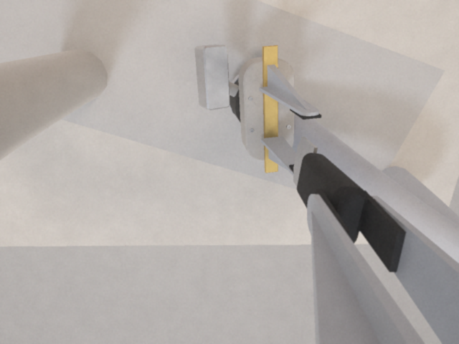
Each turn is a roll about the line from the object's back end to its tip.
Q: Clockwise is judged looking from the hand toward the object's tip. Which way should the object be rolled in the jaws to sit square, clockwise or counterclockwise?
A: counterclockwise
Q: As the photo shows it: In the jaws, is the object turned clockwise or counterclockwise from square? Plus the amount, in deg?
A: 6.1 degrees clockwise
